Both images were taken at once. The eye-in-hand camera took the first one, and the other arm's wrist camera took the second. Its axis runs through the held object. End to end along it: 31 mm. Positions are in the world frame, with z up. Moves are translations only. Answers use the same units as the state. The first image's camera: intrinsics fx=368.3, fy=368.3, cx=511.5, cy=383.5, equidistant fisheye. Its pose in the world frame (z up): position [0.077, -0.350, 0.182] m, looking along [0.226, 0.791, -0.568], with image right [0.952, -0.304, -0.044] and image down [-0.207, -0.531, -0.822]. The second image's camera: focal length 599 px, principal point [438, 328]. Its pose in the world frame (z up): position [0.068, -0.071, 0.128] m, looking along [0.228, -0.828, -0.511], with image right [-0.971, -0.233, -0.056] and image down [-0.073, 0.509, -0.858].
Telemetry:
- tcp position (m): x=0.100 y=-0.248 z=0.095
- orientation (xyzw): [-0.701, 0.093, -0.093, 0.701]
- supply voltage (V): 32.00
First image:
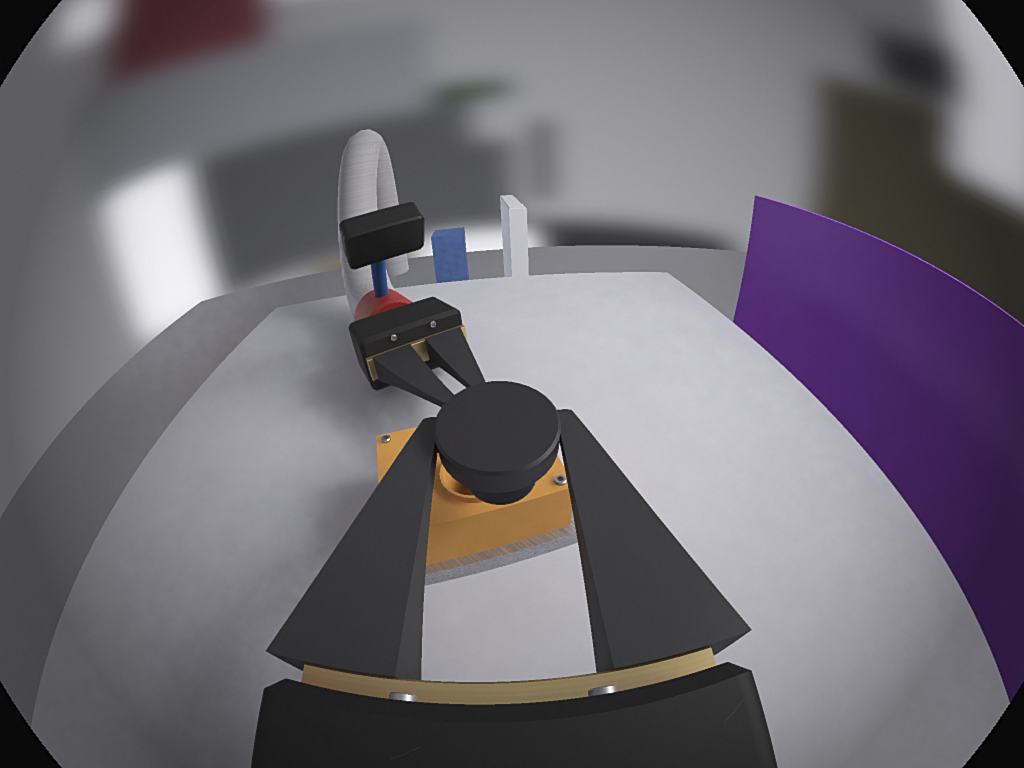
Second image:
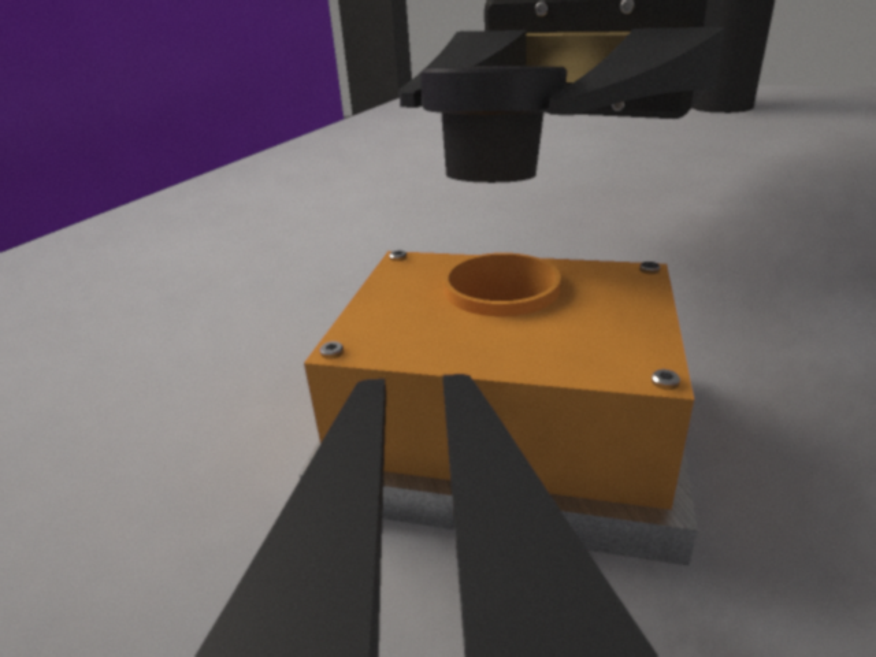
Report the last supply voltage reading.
32.00 V
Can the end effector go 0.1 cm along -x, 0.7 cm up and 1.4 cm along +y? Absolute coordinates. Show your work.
Now at x=0.100 y=-0.248 z=0.095
Move by x=-0.001 y=0.014 z=0.007
x: 0.100 - 0.001 = 0.099
y: -0.248 + 0.014 = -0.234
z: 0.095 + 0.007 = 0.102
Answer: x=0.099 y=-0.234 z=0.102
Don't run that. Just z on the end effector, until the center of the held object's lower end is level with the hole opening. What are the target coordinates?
x=0.100 y=-0.248 z=0.073
